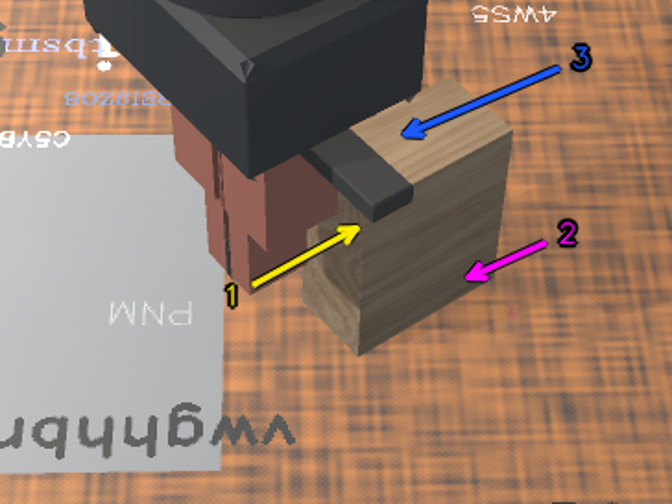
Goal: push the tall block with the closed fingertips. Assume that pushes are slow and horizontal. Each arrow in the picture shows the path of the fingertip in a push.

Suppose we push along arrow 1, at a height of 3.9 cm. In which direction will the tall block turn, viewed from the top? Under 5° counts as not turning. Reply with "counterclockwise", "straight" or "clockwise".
straight
